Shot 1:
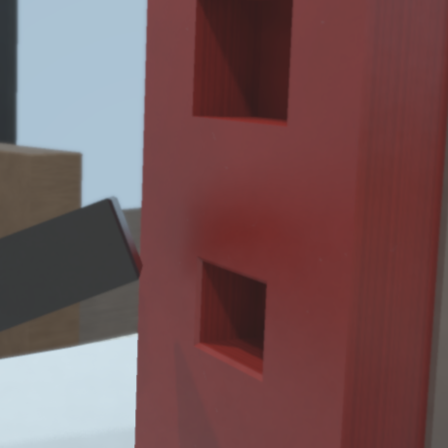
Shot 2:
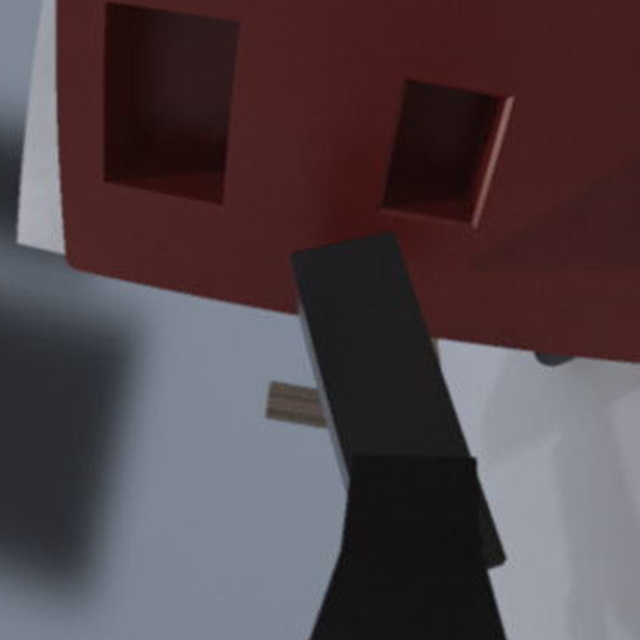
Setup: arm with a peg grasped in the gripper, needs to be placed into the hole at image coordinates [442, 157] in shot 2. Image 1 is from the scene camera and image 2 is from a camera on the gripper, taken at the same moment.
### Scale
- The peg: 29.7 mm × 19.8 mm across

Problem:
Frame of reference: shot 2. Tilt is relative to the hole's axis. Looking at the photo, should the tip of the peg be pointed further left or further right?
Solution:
It should be pointed further right.
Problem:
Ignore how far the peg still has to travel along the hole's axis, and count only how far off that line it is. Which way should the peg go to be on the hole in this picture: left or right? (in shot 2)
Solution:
right
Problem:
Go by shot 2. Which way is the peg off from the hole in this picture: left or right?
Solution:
left
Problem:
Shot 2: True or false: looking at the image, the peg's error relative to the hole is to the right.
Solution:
False
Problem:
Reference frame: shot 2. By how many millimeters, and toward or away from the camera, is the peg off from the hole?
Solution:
20.2 mm away from the camera.
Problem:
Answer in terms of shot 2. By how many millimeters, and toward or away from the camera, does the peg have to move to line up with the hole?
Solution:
20.2 mm toward the camera.
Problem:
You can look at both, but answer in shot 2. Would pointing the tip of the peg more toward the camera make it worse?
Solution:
Yes
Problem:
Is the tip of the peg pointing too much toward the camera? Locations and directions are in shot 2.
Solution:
Yes
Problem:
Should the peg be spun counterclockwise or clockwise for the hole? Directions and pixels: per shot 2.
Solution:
Clockwise
